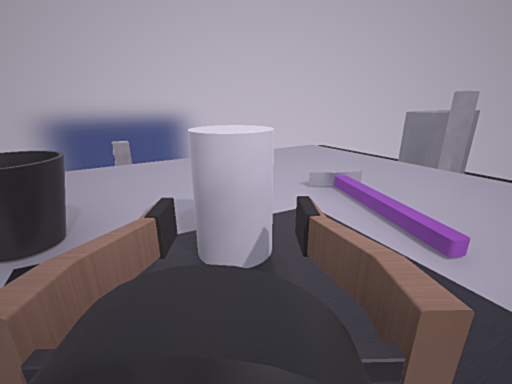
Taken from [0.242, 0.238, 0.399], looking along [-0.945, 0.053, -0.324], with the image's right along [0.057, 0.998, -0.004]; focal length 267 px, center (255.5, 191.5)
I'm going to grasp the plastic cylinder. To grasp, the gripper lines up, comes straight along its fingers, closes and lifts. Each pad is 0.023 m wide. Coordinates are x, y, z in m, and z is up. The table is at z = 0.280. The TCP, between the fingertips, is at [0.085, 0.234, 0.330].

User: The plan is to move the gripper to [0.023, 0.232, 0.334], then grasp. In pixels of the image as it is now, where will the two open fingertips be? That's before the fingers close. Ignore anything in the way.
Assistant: [189, 182] and [278, 181]

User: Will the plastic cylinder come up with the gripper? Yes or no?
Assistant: Yes
